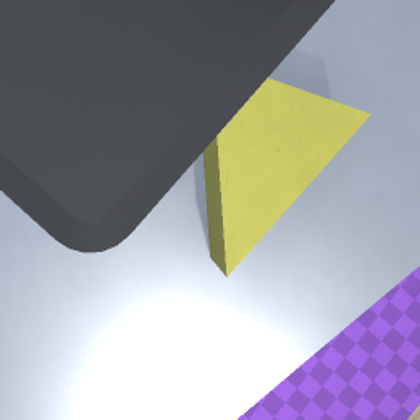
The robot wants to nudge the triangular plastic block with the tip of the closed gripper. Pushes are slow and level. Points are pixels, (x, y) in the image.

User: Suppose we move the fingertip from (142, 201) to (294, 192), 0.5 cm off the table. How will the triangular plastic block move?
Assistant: It slides, and turns counterclockwise by about 60° (seen from above).
